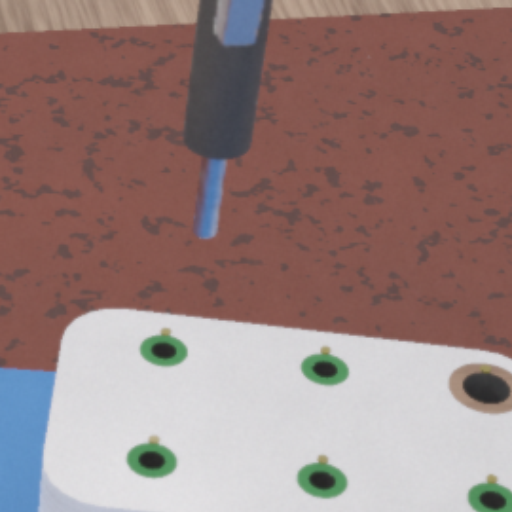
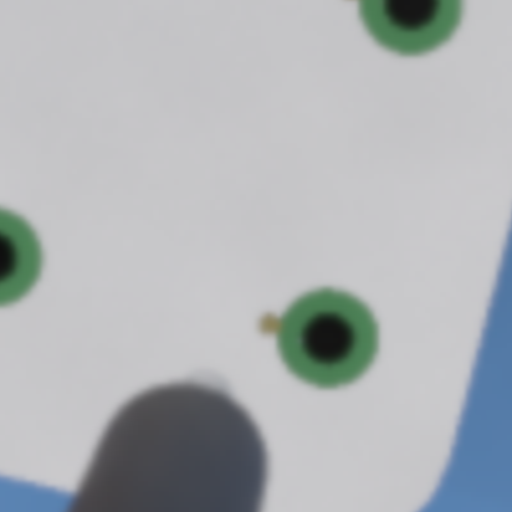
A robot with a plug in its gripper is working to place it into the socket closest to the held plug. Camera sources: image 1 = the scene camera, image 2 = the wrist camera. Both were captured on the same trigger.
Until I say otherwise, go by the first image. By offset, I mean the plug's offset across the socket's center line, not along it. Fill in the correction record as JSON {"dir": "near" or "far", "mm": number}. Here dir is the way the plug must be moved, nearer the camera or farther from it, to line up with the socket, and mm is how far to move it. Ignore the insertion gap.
{"dir": "near", "mm": 8.3}
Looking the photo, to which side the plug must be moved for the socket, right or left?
Left
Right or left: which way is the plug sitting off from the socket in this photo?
right
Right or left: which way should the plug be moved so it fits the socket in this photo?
left
